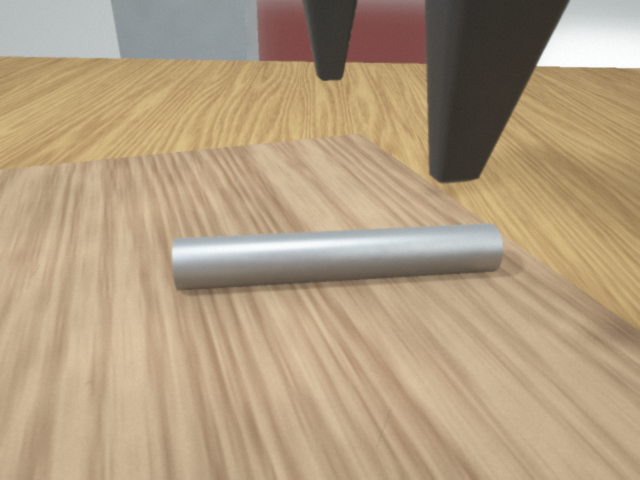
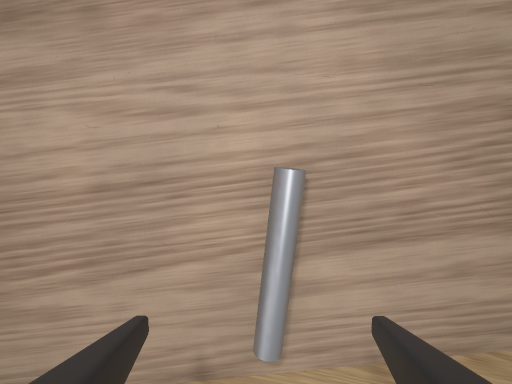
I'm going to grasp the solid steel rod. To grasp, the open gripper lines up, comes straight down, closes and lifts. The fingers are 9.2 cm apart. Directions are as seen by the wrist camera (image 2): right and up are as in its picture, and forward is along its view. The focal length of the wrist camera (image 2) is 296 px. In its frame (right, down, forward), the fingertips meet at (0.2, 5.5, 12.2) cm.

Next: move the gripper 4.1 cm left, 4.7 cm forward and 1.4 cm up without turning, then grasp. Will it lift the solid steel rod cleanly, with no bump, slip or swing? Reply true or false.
false
